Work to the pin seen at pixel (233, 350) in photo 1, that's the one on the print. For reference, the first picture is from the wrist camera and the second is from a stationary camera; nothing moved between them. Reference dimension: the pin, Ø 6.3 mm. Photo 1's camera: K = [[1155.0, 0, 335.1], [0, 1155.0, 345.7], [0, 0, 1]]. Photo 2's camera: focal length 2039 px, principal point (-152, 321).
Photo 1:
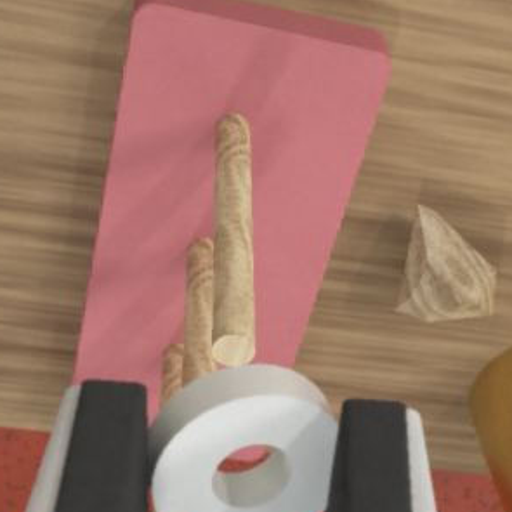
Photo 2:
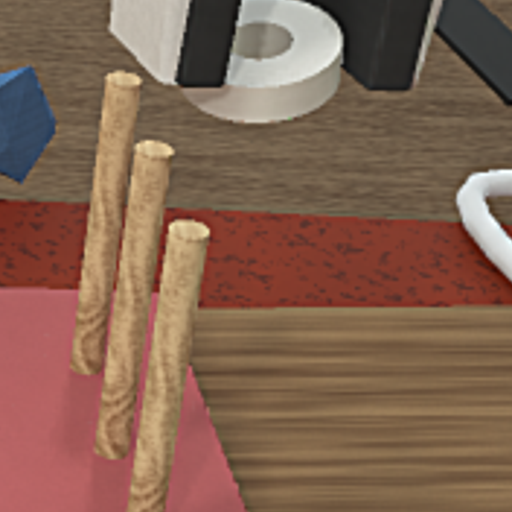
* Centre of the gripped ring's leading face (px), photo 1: (239, 442)
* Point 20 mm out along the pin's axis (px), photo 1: (233, 451)
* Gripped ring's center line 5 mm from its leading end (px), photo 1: (249, 469)
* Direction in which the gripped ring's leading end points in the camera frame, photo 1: [-0.29, -0.55, 0.78]
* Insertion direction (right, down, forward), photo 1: [-0.07, -0.67, 0.74]
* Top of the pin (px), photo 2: (189, 229)
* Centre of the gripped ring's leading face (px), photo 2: (259, 77)
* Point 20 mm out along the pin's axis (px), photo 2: (207, 112)
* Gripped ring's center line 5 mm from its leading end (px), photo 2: (259, 47)
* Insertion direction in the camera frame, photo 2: [-0.05, 0.86, 0.50]
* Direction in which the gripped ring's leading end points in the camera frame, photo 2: [0.13, 0.75, 0.65]
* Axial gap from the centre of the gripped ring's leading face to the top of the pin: 32 mm
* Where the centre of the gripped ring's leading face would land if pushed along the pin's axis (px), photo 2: (225, 276)
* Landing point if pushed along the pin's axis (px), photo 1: (238, 269)
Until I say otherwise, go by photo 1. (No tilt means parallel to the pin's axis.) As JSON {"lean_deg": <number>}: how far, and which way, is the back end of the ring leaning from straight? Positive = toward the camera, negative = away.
{"lean_deg": 8}
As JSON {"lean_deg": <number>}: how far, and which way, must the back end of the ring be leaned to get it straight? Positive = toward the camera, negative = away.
{"lean_deg": -8}
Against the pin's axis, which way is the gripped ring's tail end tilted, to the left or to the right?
Right
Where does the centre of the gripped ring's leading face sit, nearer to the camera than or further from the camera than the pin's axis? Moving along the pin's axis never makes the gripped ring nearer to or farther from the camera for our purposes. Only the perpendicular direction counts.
Nearer
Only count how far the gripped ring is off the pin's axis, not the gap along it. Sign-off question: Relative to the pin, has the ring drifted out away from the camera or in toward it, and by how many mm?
In toward the camera, 15 mm
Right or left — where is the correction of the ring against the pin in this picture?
Left
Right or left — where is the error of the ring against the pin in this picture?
Right
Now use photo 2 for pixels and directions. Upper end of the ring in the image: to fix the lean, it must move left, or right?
right
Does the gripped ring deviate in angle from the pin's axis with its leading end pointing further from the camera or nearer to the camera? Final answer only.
Further
